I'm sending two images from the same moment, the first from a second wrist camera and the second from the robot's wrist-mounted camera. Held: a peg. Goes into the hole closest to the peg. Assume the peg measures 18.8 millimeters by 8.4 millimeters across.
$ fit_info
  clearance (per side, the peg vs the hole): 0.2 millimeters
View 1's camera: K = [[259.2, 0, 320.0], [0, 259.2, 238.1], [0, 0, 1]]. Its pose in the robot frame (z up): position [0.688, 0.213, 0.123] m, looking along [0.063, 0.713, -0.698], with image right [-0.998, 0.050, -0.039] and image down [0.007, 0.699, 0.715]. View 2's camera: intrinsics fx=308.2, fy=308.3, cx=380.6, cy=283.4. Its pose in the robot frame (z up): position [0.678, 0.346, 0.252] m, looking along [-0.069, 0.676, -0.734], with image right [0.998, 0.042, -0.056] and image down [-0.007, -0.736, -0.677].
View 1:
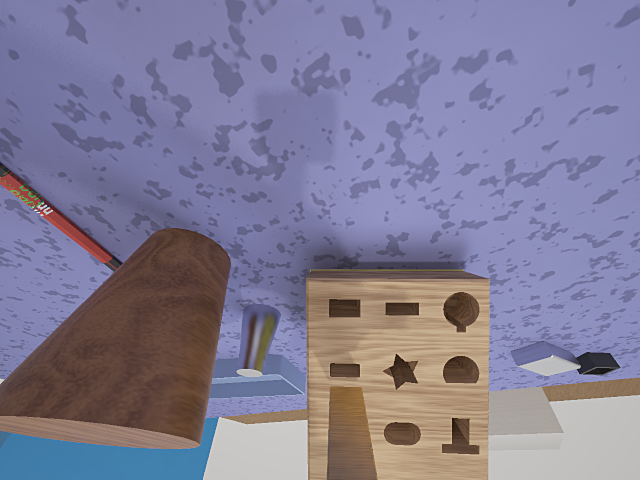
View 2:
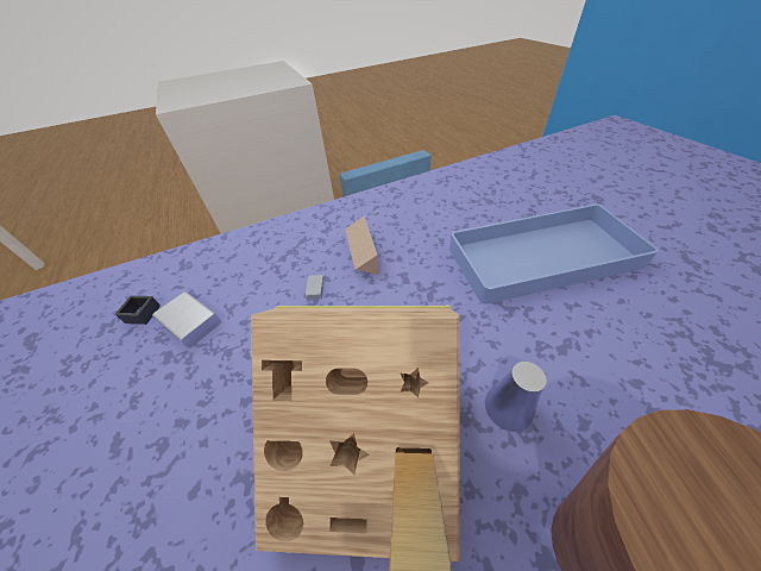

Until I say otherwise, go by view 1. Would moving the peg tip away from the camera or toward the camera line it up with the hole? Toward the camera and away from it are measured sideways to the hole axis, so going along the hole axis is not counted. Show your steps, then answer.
View 1: tip at (345, 393), hole at (344, 370)
View 2: tip at (414, 460), hole at (413, 456)
Let g be the gap along the axis, d the offset away from view 1's camera, and s the offset to the right in view 1
s ≈ -0.2 mm
In view 1 it looks 11.9 mm out along the axis: 0.47 g + 0.88 d = 11.9
In view 2 it looks 2.1 mm out along the axis: 0.51 g - 0.86 d = 2.1
Solving: g = 14.2 mm, d = 6.0 mm
So: Toward
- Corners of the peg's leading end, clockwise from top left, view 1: (330, 386), (361, 387), (361, 399), (330, 398)
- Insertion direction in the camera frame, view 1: [0.06, -0.02, 1.00]
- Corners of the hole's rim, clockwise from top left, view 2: (395, 447), (431, 448), (431, 464), (395, 463)
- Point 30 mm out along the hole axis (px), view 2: (416, 496)
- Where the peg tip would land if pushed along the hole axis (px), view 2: (413, 445)
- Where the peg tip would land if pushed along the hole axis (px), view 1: (345, 379)
